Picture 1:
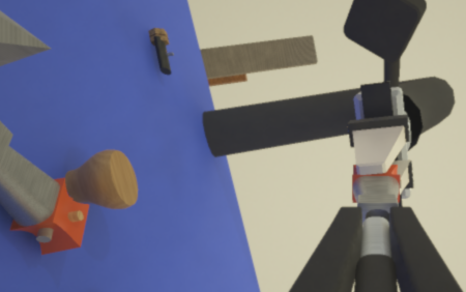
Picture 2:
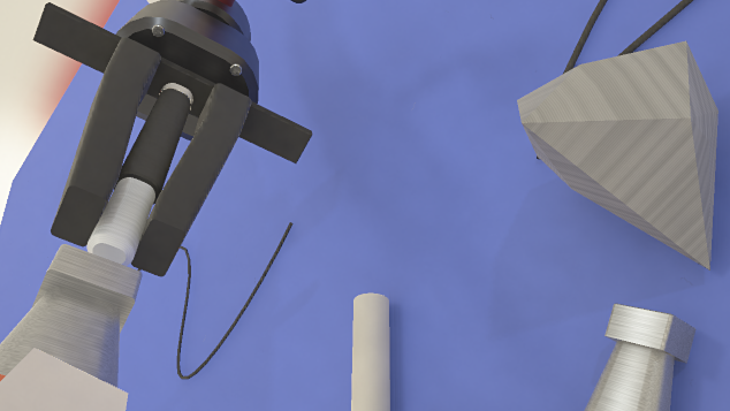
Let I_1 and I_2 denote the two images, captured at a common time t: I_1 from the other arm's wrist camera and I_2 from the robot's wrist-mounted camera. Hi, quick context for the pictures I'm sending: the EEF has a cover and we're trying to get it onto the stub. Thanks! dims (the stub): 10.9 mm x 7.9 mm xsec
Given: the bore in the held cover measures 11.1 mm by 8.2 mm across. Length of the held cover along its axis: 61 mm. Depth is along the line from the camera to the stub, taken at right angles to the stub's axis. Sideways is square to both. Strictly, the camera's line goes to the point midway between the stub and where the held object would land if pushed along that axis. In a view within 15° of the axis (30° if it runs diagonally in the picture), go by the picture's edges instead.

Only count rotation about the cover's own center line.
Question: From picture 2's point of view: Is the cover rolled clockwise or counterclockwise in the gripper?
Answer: counterclockwise
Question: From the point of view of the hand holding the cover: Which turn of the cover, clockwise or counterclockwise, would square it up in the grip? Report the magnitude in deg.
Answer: clockwise, 7 degrees
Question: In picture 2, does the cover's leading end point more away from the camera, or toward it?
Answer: away
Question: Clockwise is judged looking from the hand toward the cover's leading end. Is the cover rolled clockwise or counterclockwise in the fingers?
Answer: counterclockwise
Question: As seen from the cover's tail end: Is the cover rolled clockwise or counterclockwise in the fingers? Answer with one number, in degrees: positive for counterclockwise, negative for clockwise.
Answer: 7
